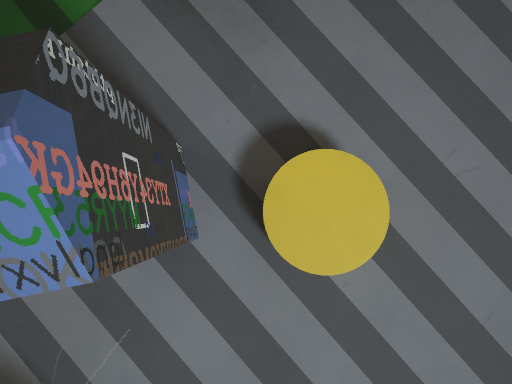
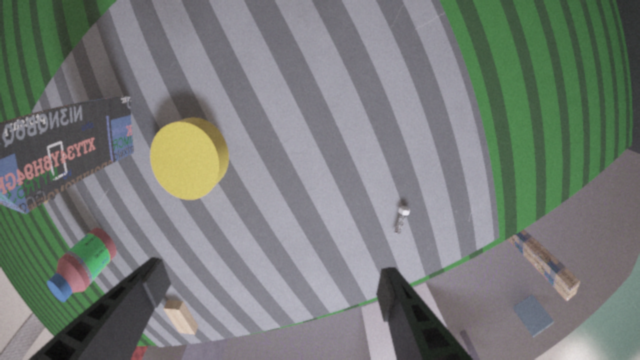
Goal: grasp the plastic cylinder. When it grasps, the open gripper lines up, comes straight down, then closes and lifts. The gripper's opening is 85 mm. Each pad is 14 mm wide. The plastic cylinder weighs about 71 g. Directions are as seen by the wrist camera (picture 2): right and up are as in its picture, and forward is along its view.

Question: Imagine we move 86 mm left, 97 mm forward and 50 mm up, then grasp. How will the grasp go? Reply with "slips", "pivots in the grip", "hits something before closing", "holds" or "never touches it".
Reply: holds
